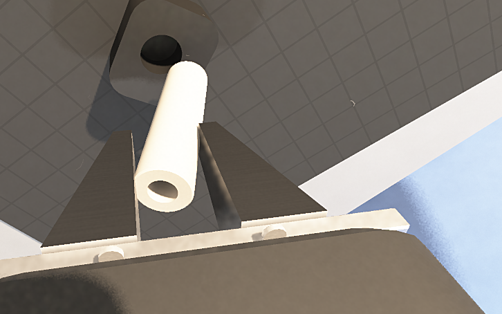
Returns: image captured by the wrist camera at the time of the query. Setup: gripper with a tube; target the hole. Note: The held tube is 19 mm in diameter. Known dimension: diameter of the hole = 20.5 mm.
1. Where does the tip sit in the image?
(187, 80)
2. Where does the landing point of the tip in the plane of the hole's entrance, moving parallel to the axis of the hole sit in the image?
(181, 66)
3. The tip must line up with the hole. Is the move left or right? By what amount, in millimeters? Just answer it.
left, 8.0 mm
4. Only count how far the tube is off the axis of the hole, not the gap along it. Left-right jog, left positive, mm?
8.0 mm
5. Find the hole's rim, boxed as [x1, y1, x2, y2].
[140, 34, 182, 74]
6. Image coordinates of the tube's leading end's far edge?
(191, 97)
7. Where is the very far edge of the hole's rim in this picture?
(167, 73)
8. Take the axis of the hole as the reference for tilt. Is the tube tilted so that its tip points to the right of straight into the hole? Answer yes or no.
yes
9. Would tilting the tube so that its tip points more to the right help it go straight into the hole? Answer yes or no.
no
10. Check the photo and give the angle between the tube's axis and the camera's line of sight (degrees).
28.7°
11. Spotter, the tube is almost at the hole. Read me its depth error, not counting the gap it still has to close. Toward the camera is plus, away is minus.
-9.0 mm
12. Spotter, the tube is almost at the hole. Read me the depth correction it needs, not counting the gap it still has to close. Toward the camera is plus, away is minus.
+9.0 mm
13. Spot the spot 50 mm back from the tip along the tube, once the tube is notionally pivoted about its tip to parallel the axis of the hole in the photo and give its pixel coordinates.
(210, 145)
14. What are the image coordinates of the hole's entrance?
(161, 55)
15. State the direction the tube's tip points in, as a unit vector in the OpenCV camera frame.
[0.13, -0.58, 0.80]
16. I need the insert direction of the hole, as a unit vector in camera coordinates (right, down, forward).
[-0.14, -0.56, 0.81]
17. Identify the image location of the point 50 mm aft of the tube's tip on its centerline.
(172, 147)
